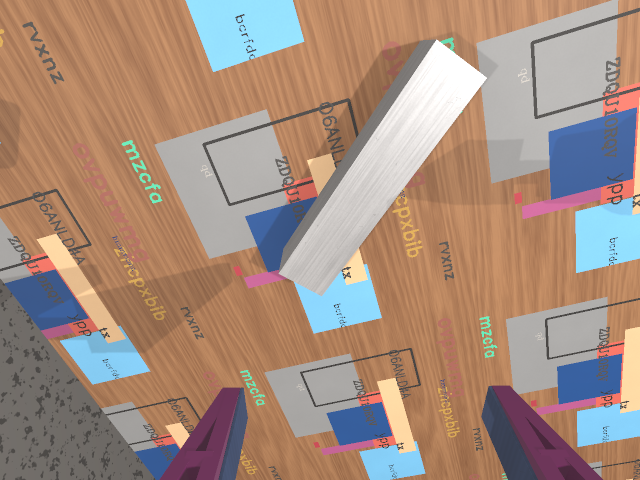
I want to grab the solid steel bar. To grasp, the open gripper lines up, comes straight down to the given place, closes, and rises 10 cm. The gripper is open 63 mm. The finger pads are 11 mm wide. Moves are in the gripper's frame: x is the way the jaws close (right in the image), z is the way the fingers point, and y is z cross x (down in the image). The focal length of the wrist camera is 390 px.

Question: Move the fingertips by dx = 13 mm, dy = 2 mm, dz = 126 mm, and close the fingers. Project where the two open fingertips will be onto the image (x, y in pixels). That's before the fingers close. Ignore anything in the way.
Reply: (310, 220) and (423, 218)

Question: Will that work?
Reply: No
